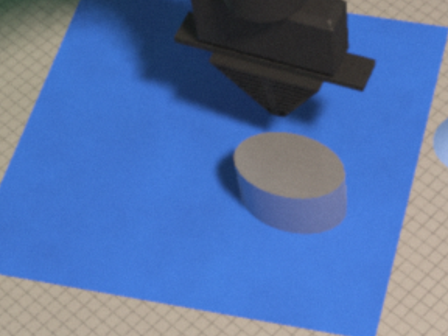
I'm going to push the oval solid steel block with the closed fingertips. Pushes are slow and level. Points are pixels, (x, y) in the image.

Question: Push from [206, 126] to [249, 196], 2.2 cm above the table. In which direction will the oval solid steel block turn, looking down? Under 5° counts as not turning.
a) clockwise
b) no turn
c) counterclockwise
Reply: c
